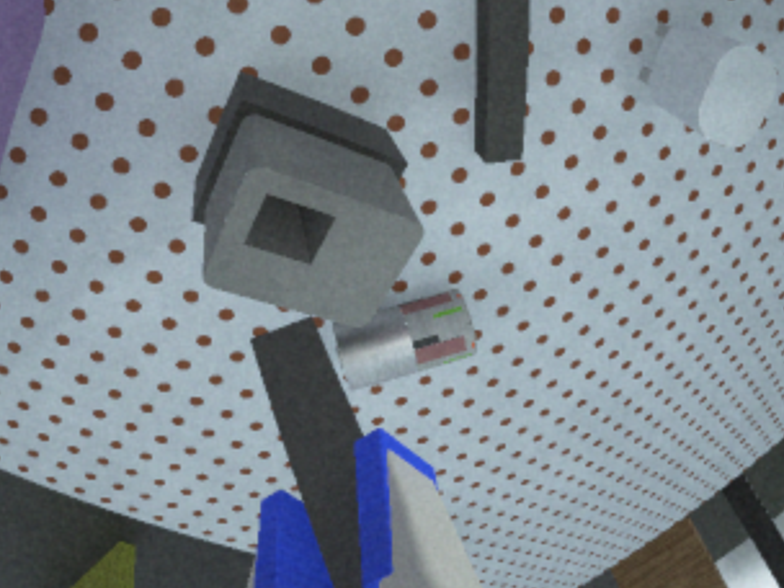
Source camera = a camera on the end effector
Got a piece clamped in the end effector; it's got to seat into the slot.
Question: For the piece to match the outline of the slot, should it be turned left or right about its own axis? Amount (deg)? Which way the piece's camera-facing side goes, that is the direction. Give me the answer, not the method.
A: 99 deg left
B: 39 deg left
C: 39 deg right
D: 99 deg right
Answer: C
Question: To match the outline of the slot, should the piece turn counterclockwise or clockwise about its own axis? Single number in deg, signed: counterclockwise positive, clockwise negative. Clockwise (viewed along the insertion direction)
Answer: -39
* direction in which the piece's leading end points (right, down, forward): [-0.32, -0.62, 0.71]
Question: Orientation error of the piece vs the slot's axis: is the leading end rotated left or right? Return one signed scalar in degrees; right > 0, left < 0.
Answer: -9
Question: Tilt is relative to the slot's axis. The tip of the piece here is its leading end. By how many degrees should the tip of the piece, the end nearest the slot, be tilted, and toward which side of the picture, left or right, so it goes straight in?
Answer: 9° to the right
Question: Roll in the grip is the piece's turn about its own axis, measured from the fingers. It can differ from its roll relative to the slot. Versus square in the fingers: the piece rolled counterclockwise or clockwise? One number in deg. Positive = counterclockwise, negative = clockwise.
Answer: -31
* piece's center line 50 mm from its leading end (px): (350, 507)
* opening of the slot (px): (289, 230)
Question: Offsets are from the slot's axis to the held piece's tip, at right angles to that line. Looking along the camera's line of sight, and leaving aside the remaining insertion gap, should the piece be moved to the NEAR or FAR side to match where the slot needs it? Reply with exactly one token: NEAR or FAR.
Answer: NEAR
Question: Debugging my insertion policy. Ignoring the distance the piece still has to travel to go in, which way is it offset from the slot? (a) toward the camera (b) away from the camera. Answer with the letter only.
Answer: b
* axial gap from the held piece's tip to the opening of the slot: 28 mm
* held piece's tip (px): (286, 341)
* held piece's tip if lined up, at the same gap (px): (300, 290)
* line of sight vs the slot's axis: 32 deg
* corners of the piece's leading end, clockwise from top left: (252, 338), (308, 316), (318, 344), (265, 364)
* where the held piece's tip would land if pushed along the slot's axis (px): (277, 278)
